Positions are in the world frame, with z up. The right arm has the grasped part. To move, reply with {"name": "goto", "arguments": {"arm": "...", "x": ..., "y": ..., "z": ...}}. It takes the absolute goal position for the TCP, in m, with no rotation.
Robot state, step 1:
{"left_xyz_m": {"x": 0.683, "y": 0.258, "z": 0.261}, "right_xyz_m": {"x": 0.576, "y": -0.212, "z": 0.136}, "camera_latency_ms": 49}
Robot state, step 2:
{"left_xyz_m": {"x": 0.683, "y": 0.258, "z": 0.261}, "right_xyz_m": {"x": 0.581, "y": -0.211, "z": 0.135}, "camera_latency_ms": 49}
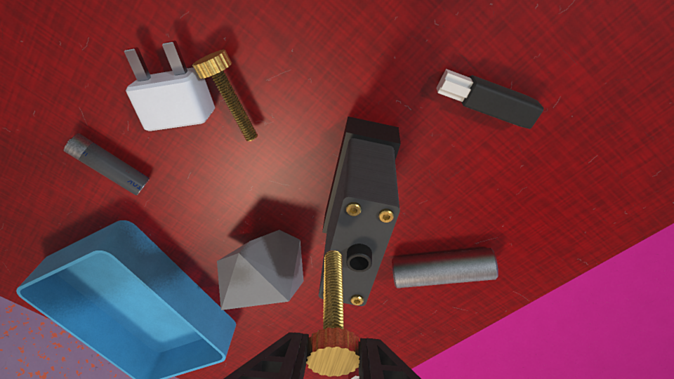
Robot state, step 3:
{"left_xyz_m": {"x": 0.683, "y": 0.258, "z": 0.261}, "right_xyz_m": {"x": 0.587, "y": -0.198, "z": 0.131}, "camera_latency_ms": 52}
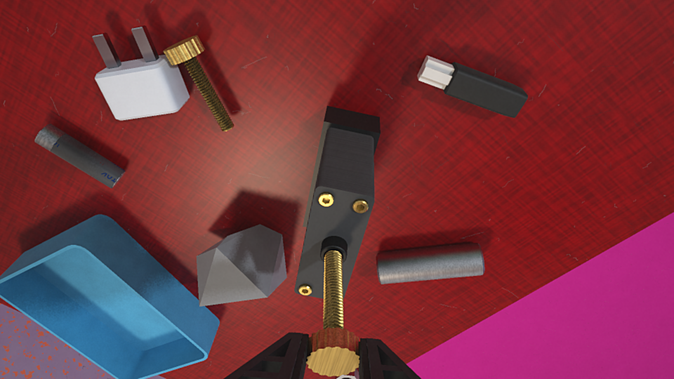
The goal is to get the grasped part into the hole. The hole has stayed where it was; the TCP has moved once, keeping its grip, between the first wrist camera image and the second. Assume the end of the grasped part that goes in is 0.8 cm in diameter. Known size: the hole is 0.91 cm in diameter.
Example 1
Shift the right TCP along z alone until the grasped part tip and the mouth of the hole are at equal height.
{"name": "goto", "arguments": {"arm": "right", "x": 0.587, "y": -0.198, "z": 0.129}}
